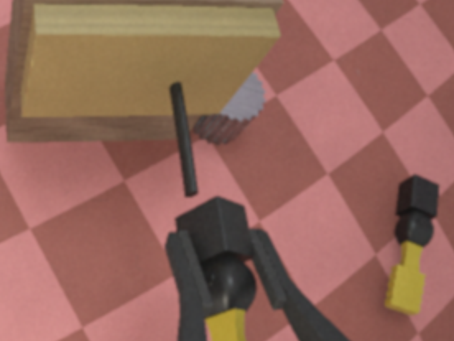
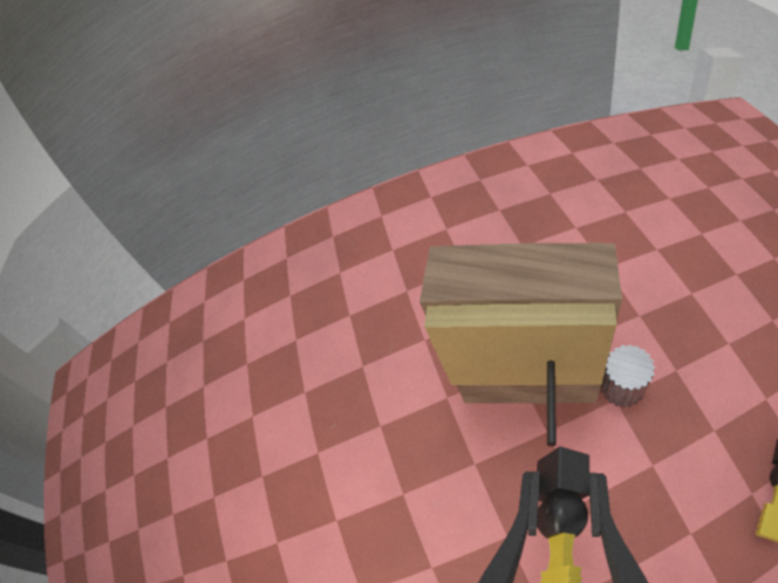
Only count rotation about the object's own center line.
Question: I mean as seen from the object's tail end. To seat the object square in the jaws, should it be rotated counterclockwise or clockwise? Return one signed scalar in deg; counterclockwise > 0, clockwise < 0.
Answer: 31

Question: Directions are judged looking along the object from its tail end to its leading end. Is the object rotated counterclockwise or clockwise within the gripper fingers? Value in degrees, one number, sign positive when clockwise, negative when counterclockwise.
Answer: 31

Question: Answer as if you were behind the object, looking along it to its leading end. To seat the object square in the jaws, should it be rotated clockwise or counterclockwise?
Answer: Counterclockwise

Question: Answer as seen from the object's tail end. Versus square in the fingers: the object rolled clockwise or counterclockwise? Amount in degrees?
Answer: 31° clockwise

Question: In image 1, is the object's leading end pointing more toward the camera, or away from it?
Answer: Away
